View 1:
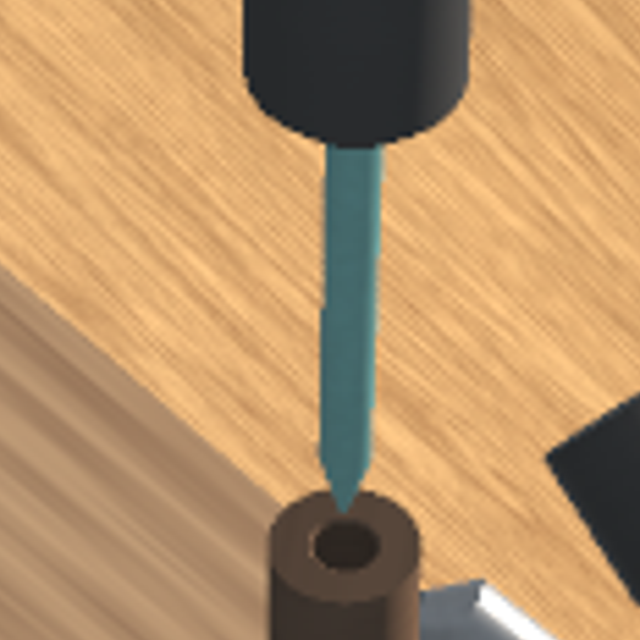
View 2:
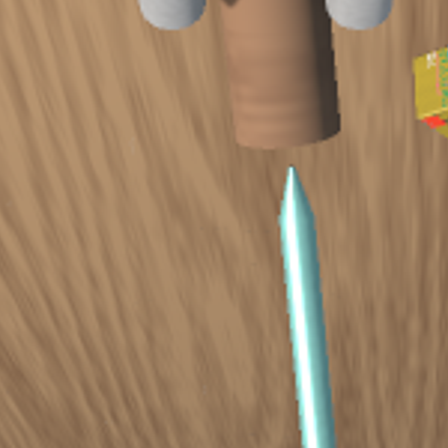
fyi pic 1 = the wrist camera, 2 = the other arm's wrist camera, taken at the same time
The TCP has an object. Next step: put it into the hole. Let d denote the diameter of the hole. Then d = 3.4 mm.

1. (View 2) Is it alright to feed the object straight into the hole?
Yes. It's lined up and straight, so push it straight in.
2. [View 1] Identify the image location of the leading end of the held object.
(343, 510)
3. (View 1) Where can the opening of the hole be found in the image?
(344, 544)
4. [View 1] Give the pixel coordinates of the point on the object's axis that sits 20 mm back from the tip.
(351, 226)
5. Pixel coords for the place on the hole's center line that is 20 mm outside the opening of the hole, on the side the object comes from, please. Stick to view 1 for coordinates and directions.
(349, 266)
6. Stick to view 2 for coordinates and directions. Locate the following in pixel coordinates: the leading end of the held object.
(291, 166)
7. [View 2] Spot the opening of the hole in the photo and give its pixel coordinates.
(288, 133)
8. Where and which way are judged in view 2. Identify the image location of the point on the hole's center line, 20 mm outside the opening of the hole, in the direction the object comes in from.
(312, 376)
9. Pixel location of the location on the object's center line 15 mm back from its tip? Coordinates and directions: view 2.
(309, 348)
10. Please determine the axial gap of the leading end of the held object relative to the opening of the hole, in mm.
2.6
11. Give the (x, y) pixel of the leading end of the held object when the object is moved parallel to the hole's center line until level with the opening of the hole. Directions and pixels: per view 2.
(288, 133)
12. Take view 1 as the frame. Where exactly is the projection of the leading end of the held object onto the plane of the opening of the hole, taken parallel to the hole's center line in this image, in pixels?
(343, 544)
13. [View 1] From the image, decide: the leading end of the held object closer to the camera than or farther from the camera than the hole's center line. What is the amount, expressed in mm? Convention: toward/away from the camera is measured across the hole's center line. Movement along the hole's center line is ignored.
0.0 mm
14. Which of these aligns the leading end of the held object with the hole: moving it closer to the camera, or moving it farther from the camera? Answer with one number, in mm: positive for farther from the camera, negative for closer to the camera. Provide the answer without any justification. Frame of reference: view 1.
0.0
